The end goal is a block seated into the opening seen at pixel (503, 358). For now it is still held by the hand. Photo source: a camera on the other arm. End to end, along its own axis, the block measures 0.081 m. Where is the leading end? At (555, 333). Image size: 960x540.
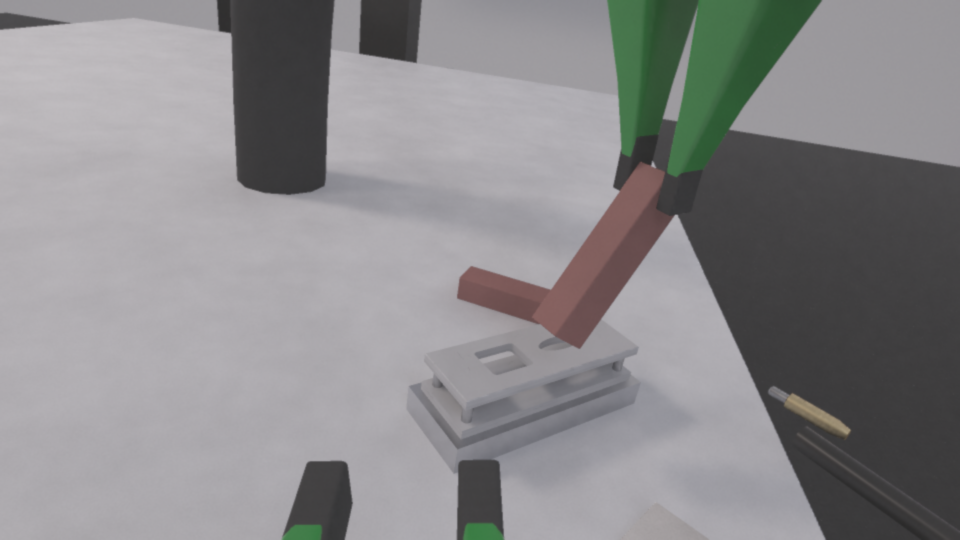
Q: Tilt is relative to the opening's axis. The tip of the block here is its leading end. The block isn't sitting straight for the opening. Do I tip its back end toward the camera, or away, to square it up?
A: Toward

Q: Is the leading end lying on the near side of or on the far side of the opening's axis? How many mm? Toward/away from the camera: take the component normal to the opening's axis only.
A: Near side, 9.2 mm

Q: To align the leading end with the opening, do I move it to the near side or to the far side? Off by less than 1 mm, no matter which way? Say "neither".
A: Far side

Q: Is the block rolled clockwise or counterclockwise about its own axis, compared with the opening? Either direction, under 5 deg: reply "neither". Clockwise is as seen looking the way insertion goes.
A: neither

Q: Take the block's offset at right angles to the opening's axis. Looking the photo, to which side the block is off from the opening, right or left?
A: Right

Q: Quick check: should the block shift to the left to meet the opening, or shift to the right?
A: It should shift to the left.

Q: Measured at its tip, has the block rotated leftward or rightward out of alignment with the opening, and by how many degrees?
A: Leftward, 23°
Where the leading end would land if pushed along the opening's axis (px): (545, 379)
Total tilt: 33 deg
